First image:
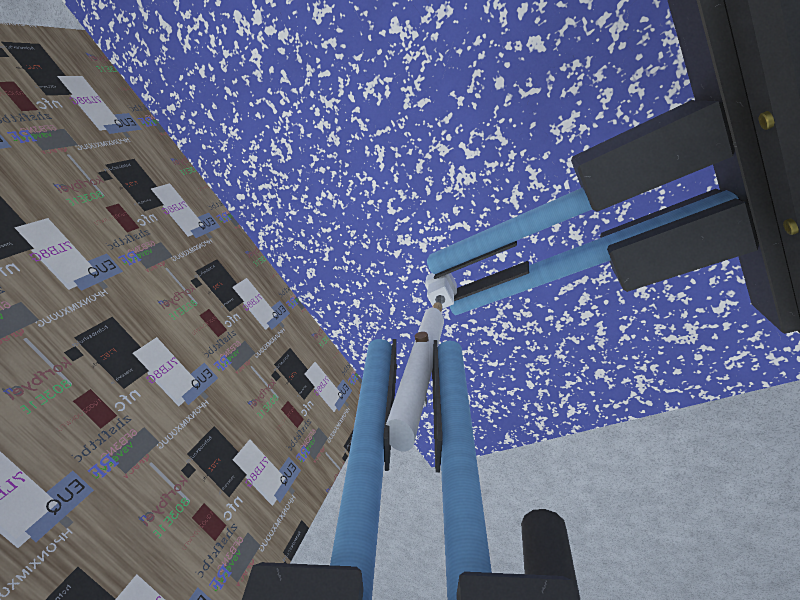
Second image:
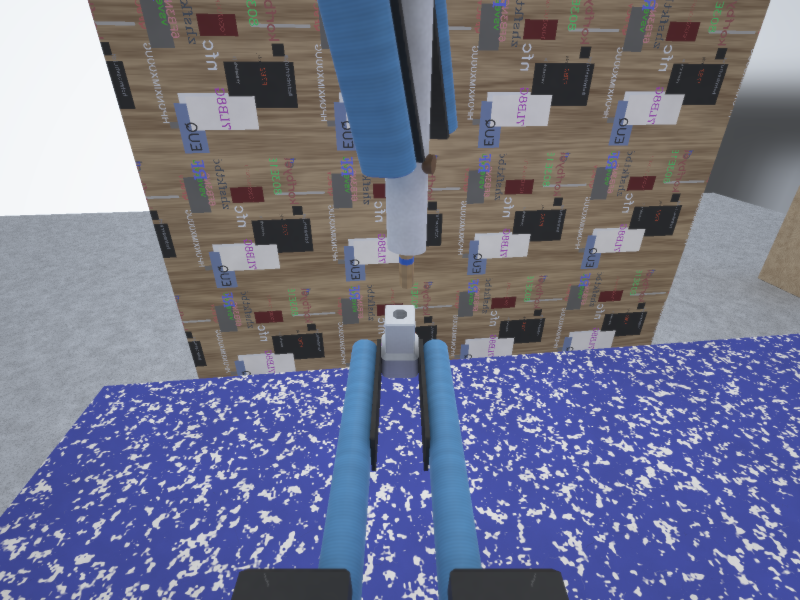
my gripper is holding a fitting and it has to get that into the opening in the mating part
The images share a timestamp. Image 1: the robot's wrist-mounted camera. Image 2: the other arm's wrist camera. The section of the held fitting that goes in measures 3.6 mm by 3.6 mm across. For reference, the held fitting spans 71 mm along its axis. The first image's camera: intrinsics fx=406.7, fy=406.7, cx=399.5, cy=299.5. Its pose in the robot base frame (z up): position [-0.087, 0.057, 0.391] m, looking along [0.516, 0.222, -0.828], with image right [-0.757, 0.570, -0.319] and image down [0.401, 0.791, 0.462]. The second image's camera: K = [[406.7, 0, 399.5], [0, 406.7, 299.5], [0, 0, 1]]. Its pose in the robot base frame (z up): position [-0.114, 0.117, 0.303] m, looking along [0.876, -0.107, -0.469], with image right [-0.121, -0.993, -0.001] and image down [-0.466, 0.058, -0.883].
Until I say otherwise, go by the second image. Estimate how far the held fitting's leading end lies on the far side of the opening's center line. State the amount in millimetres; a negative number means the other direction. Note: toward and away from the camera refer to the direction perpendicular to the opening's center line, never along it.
-0.1
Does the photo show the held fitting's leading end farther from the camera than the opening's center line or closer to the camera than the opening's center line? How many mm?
Closer, 0.1 mm
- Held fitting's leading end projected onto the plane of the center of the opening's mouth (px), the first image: (438, 295)
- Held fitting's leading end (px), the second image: (406, 285)
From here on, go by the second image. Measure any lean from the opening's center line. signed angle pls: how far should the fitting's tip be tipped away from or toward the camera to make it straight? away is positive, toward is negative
+7°
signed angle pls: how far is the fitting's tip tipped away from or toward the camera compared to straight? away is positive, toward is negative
-7°
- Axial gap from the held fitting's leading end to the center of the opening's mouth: 11.1 mm
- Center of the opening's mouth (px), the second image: (399, 314)
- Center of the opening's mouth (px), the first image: (440, 299)
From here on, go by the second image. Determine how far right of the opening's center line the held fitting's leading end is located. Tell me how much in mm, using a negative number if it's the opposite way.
1.8
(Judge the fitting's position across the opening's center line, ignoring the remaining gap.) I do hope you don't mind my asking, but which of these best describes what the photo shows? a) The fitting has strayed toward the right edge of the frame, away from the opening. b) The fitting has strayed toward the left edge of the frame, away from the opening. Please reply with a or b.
a
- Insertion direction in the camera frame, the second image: [0.00, 0.75, 0.66]
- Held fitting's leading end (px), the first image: (437, 306)
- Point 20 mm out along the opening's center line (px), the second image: (399, 258)
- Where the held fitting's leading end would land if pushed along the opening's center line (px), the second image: (406, 314)
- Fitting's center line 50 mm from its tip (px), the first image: (414, 383)
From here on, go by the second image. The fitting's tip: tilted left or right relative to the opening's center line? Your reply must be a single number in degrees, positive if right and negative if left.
1
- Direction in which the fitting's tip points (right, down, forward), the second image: [0.01, 0.82, 0.57]
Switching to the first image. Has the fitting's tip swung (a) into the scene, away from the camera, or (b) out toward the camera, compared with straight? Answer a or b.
b
